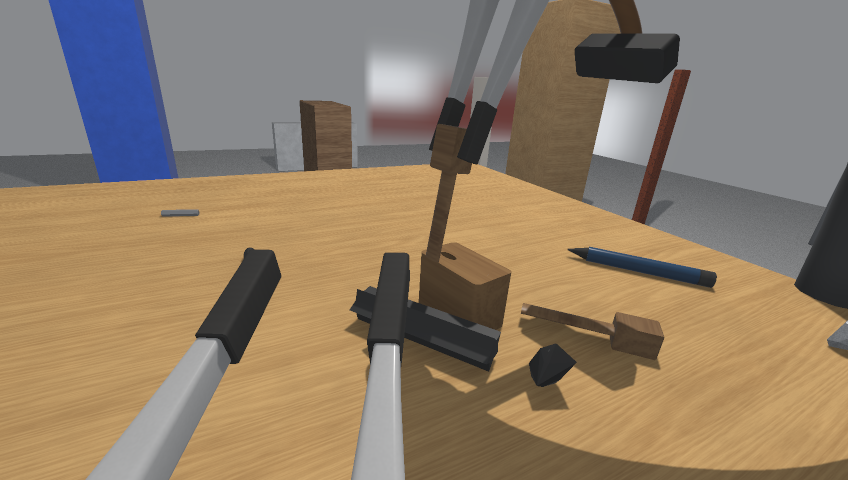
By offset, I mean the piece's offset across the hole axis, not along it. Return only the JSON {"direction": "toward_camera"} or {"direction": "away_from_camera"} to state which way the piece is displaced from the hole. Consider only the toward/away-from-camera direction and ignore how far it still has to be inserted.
{"direction": "toward_camera"}

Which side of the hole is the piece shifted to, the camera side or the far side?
The camera side, 11.6 mm.

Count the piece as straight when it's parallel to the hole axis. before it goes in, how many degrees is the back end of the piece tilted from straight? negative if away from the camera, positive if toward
-5°

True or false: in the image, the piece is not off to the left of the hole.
False

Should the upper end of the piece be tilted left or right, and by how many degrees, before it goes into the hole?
Left, 7 degrees

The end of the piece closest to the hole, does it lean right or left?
It leans left.

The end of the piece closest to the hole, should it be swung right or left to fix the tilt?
It should be swung right.
